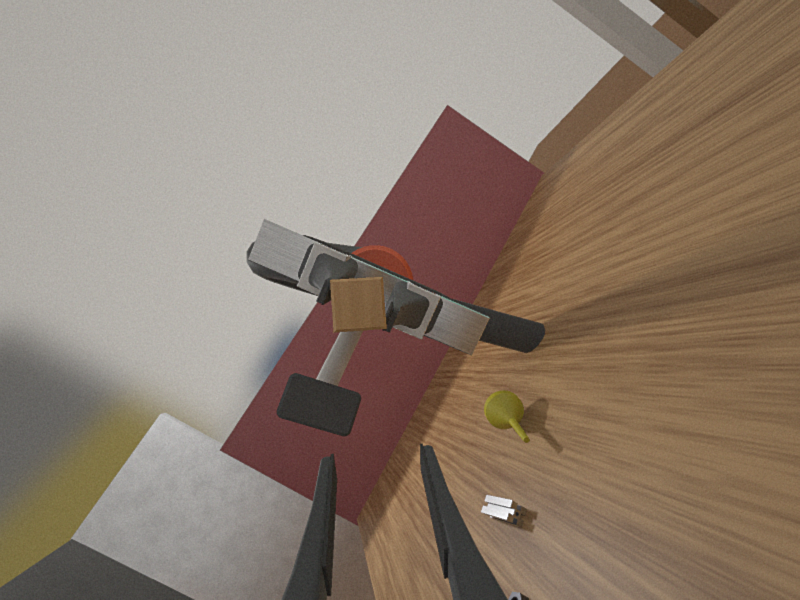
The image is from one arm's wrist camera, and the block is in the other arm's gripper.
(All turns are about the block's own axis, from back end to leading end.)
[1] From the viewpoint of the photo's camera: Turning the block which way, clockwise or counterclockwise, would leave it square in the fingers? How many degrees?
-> clockwise, 27 degrees

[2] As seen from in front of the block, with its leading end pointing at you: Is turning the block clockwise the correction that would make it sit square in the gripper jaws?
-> yes
